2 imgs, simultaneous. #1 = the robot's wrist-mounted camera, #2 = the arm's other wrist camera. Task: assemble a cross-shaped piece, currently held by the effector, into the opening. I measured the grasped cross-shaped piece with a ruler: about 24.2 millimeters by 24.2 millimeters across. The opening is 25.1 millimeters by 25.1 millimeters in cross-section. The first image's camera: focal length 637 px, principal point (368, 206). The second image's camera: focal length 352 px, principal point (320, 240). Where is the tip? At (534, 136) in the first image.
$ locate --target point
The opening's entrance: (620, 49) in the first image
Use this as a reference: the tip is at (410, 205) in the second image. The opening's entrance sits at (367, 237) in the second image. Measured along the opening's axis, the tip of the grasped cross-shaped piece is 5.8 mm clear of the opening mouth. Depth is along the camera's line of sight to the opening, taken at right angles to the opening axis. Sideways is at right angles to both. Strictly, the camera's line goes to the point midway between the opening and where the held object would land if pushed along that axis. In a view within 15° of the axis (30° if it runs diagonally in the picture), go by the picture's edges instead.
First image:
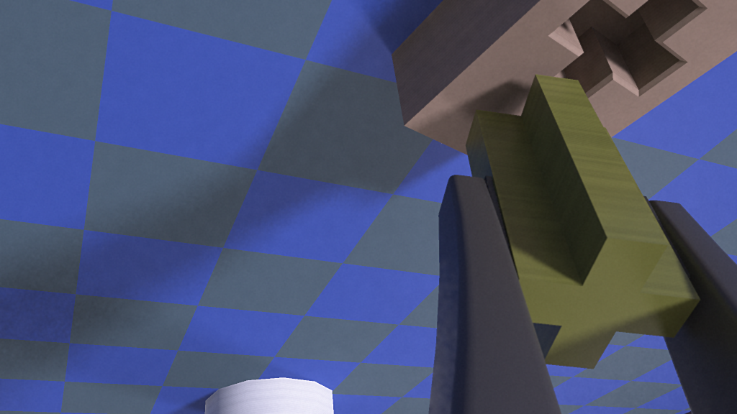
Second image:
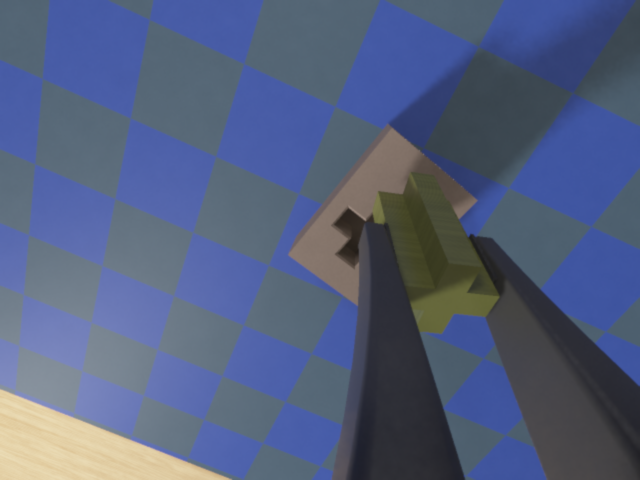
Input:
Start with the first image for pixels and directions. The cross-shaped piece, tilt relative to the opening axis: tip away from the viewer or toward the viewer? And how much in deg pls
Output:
Away, 17°
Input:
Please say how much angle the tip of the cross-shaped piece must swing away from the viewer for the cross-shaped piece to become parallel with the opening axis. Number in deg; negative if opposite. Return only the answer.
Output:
-17
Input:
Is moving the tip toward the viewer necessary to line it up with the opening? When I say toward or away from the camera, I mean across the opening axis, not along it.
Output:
Yes
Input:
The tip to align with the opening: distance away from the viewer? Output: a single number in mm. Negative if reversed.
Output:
-6.1
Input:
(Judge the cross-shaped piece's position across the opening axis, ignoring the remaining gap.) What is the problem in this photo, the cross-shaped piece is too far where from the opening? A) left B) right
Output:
A
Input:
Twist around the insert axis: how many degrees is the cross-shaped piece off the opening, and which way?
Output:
28°, counterclockwise
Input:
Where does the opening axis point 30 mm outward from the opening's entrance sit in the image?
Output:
(688, 188)
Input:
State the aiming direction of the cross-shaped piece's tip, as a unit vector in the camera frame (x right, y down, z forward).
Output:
[0.00, -0.62, 0.78]
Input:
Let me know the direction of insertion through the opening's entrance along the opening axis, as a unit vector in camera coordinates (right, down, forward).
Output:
[-0.10, -0.81, 0.58]
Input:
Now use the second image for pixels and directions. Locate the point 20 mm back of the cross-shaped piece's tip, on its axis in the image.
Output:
(423, 243)
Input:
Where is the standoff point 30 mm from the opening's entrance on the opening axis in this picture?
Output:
(369, 275)
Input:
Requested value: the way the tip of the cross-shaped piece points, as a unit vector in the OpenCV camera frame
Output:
[0.00, -0.62, 0.78]
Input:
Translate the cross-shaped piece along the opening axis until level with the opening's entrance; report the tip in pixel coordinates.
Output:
(408, 200)
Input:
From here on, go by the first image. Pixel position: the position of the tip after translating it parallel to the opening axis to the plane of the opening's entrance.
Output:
(527, 113)
